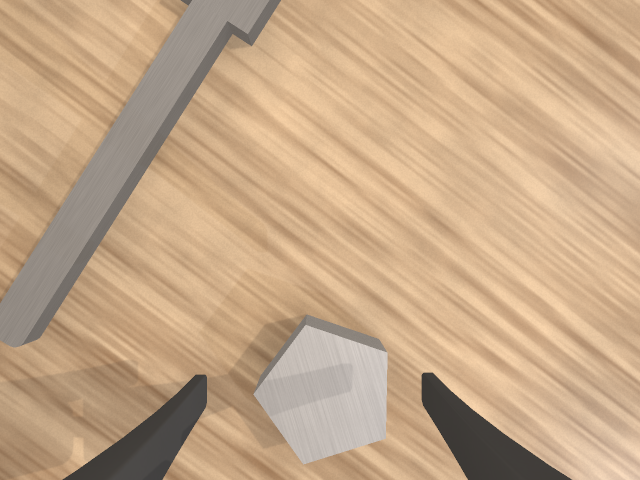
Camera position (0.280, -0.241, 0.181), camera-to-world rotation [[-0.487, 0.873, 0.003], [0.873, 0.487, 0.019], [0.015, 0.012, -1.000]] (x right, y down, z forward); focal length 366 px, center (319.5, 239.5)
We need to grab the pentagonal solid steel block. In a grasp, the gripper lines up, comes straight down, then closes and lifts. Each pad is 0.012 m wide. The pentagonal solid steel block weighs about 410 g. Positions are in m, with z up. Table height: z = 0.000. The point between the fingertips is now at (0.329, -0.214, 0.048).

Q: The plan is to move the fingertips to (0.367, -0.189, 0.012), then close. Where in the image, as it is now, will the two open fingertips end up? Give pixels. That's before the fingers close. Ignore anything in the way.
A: (235, 454) and (404, 452)

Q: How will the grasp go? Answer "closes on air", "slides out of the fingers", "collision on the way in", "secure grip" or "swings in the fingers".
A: slides out of the fingers

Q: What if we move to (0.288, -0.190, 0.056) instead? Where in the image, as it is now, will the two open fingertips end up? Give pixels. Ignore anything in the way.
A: (320, 327) and (546, 326)

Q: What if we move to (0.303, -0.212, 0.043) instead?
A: (248, 326) and (455, 325)

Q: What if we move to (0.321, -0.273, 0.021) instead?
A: (114, 281) and (294, 281)

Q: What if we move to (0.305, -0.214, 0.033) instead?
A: (246, 321) and (439, 320)
